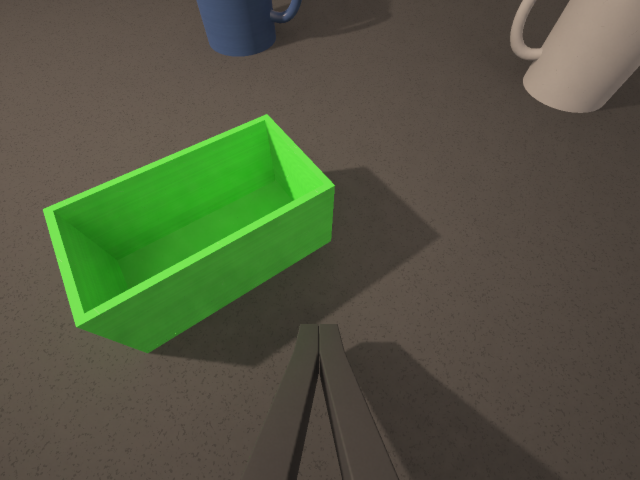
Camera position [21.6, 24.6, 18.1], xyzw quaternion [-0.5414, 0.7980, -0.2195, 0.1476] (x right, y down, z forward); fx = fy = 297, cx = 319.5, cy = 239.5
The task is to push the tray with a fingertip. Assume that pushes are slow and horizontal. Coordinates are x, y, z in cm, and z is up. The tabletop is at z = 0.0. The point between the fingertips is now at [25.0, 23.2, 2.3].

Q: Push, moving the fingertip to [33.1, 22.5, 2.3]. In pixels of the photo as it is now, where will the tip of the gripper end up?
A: [283, 213]

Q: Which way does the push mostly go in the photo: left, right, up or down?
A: up

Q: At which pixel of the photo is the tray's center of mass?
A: [213, 232]

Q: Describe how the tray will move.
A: It slides, and turns counterclockwise by about 25° (seen from above).

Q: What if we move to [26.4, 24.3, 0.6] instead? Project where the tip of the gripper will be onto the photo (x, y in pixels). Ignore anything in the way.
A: [292, 325]

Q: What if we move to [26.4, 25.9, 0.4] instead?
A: [266, 336]

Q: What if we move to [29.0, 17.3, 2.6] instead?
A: [384, 235]

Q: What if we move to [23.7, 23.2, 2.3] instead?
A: [328, 360]
